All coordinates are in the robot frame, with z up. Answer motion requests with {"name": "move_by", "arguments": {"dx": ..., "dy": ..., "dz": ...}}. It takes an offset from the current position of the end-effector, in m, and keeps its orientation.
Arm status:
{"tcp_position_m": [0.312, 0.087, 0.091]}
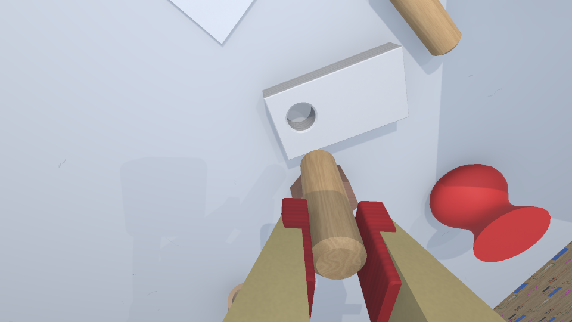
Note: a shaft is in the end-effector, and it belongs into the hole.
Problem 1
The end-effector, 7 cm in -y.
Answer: {"name": "move_by", "arguments": {"dx": 0.000, "dy": -0.070, "dz": 0.000}}
